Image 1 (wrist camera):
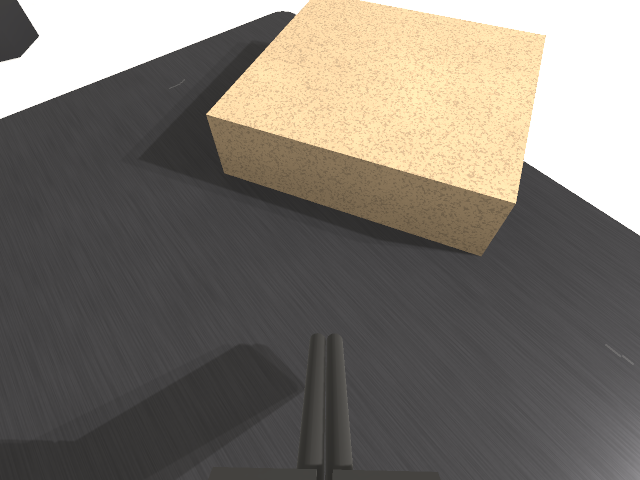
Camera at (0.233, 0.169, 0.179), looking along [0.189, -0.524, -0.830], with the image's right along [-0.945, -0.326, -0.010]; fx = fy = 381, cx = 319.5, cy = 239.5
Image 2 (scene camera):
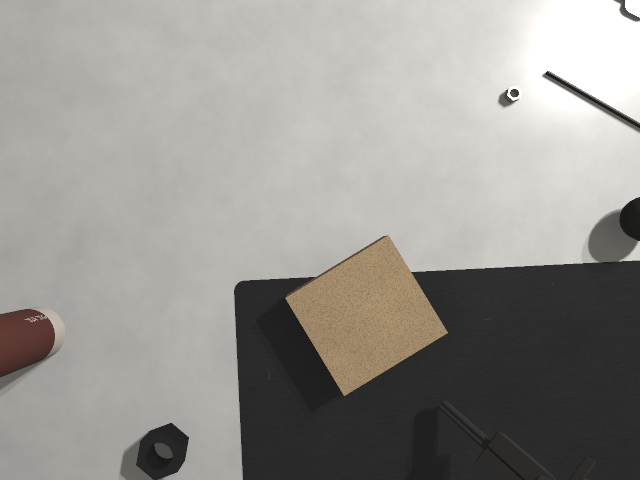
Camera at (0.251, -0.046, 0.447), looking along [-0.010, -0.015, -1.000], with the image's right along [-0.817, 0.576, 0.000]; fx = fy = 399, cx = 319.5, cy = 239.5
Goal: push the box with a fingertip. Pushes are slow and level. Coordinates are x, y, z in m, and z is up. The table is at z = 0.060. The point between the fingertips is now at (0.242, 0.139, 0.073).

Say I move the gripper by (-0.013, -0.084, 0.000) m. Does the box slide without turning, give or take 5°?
No

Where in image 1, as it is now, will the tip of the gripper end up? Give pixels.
(426, 162)

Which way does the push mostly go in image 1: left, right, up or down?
up
